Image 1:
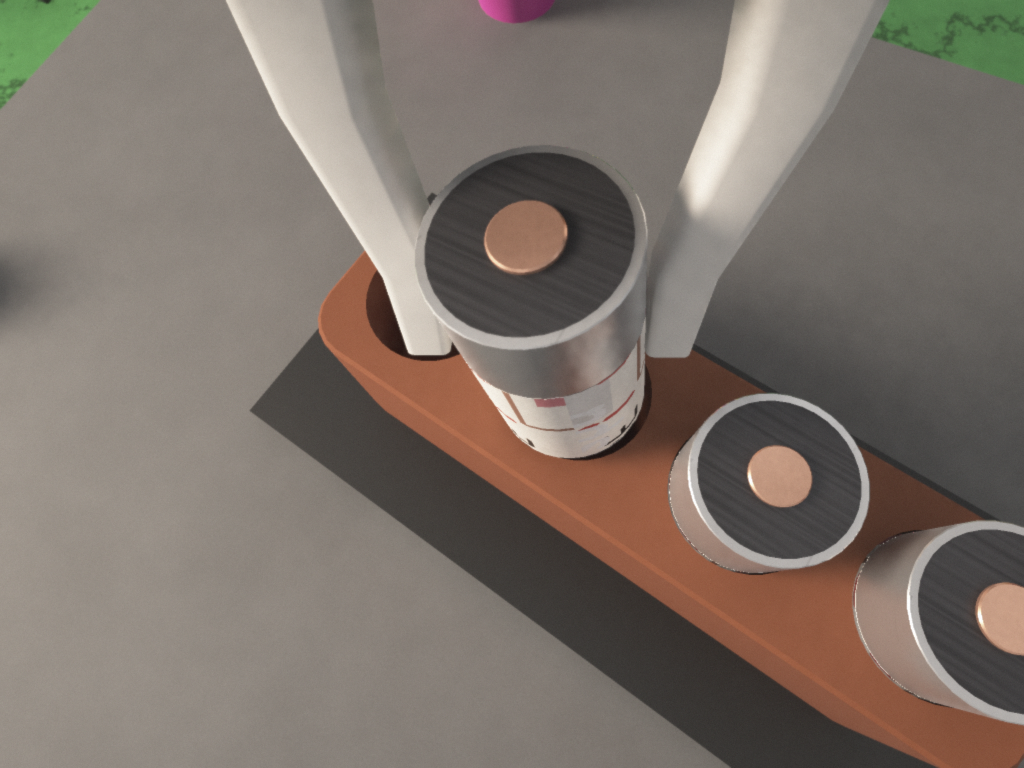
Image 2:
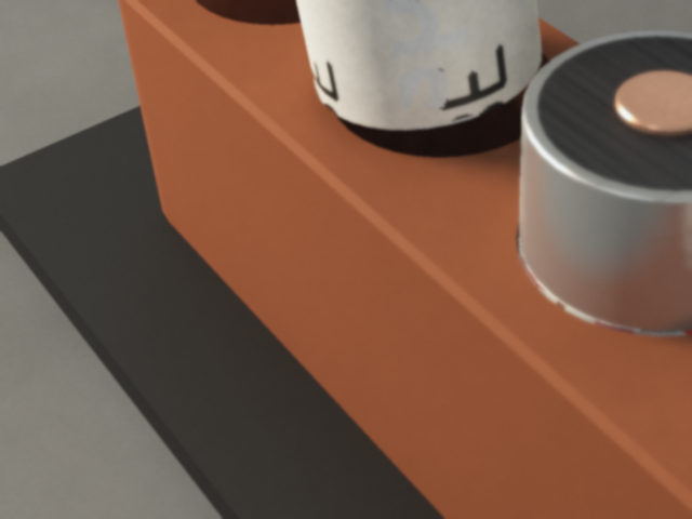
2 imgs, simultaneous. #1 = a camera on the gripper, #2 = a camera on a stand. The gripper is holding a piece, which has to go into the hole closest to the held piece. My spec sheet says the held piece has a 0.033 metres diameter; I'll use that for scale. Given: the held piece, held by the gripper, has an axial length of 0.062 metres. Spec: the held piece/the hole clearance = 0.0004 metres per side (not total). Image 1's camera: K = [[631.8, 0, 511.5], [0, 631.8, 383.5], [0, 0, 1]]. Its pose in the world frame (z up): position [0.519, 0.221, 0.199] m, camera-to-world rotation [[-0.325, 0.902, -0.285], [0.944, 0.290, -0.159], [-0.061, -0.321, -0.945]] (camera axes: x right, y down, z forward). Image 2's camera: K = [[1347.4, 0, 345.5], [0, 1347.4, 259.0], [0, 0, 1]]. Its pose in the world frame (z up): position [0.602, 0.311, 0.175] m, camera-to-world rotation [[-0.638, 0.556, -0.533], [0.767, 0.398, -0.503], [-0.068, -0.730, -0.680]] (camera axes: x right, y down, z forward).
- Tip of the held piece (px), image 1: (570, 387)
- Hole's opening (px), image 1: (578, 389)
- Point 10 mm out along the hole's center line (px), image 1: (580, 374)
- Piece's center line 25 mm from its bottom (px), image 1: (557, 343)
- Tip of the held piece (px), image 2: (427, 67)
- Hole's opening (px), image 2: (443, 85)
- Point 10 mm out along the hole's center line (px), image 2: (442, 28)
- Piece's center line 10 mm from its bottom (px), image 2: (418, 6)
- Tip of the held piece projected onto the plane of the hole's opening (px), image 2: (428, 86)
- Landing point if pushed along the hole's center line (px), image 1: (570, 392)

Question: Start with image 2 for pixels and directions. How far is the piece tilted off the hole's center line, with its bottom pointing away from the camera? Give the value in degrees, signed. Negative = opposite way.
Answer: -4

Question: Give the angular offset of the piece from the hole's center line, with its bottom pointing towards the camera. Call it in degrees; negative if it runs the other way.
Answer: +4

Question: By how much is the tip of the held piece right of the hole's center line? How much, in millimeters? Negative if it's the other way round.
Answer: -2

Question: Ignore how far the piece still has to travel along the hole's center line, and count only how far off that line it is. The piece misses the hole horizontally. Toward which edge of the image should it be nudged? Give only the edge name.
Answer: right

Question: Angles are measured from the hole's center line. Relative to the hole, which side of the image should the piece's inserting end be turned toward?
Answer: Left

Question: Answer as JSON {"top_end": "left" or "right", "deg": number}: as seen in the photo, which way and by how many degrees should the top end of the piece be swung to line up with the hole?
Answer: {"top_end": "right", "deg": 6}
